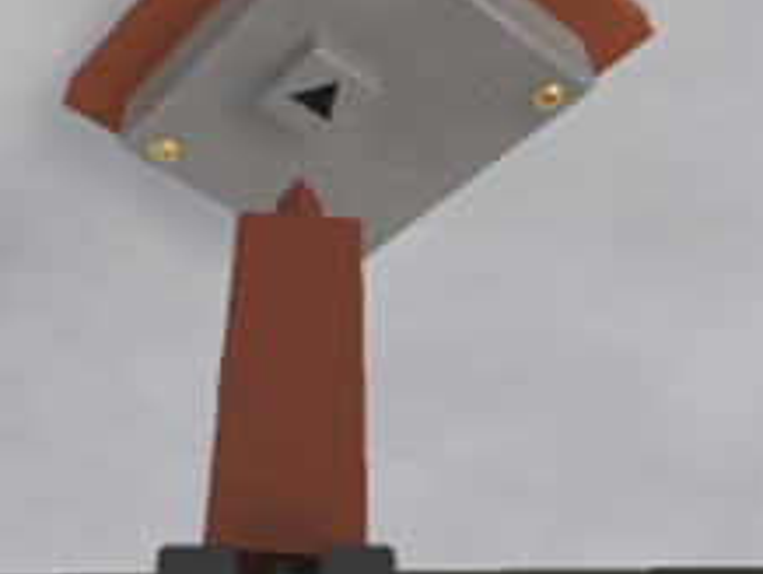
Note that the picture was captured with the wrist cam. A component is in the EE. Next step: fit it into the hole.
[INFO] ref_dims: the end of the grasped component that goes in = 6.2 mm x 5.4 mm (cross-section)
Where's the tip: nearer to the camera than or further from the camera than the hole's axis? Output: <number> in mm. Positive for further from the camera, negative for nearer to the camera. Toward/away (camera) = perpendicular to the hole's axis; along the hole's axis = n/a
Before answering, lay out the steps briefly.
Tip at (299, 192), hole at (318, 100)
Gap along the axis ≈ 16.2 mm
Pushed straight in, it lands at (299, 112)
Its miss has a component of 12.6 px further from the camera
Scale that way ≈ 5.2 px/mm
Offset = 12.6 / 5.2 = 2.4 mm
=> +2.4
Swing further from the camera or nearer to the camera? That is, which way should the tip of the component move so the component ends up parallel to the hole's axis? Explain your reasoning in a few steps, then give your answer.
Tip at (299, 192)
30 mm back along its center line: (290, 395)
If it were straight, that would be at (299, 389)
The difference has a component of 6.5 px further from the camera
At about 5.11 px/mm, that's 6.5 / 5.11 = 1.3 mm
Its rear end leans asin(1.3 / 30) = 2° that way, so its tip points nearer to the camera
=> Further
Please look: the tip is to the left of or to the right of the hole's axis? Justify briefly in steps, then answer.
Tip at (299, 192), hole at (318, 100)
Gap along the axis ≈ 16.2 mm
Pushed straight in, it lands at (299, 112)
Its miss has a component of 18.7 px to the left
Scale that way ≈ 6.87 px/mm
Offset = 18.7 / 6.87 = 2.7 mm
=> Left
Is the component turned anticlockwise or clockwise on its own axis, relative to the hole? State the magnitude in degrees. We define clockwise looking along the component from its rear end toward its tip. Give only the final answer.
Anticlockwise, 37°
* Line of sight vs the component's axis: 48°
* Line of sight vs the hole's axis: 40°
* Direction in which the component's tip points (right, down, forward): [0.05, -0.68, 0.73]
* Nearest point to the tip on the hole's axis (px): (320, 179)
